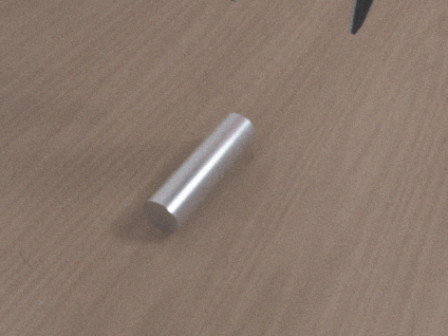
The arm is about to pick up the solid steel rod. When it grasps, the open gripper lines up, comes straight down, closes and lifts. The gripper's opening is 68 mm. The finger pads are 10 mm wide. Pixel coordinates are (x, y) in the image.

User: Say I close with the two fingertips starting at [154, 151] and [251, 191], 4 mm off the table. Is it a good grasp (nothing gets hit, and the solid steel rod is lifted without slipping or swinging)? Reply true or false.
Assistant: true
